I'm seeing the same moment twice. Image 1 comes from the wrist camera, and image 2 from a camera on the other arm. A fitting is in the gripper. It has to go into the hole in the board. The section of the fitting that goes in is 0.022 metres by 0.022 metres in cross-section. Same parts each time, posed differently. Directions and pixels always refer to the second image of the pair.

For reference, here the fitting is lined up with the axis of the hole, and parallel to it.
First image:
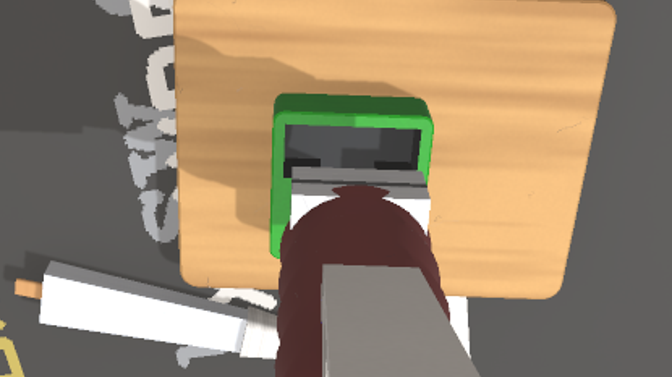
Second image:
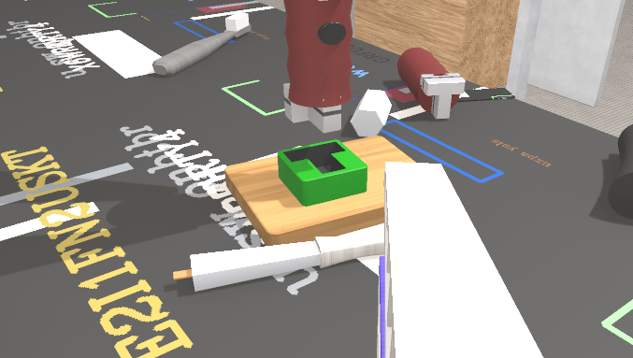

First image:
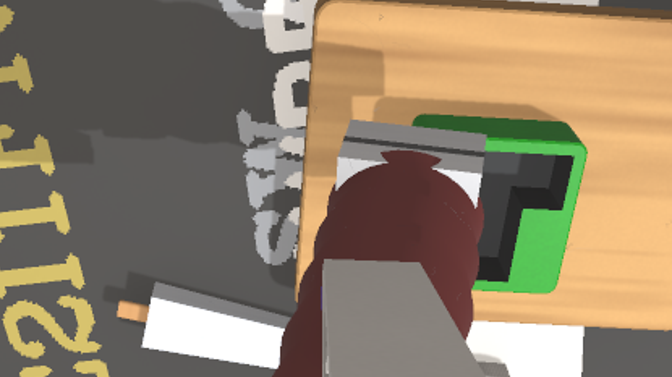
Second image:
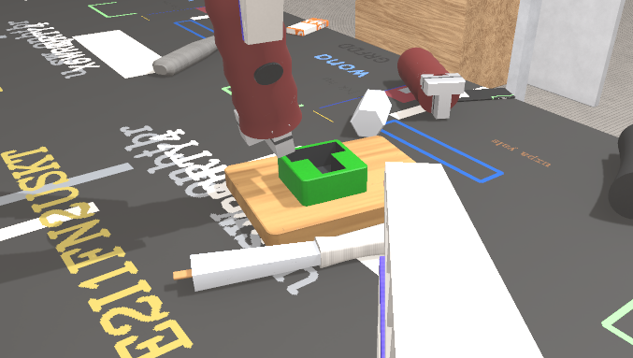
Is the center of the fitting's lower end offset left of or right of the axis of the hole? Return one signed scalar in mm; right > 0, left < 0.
-18.5
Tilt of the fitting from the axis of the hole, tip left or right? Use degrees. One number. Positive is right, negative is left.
7
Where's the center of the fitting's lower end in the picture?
(276, 141)
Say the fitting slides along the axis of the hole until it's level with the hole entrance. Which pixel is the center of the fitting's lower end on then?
(277, 157)
